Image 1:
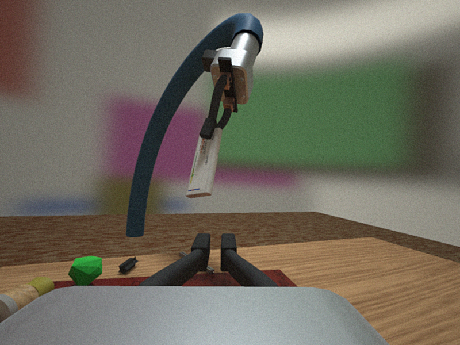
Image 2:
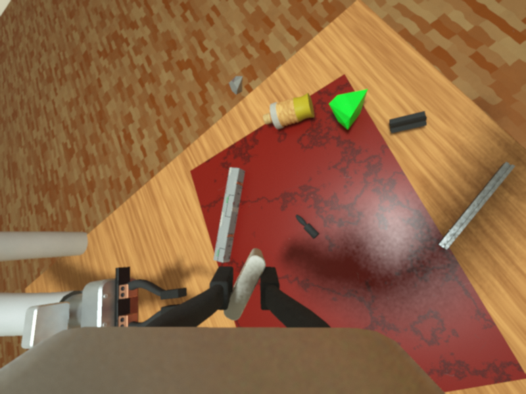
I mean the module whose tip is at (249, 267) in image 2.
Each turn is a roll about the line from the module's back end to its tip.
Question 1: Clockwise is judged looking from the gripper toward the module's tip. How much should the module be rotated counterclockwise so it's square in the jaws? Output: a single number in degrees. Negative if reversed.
27
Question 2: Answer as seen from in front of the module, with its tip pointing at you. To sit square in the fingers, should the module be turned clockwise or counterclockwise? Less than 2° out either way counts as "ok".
clockwise
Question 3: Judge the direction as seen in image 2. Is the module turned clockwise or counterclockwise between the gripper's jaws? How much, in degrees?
clockwise, 27°
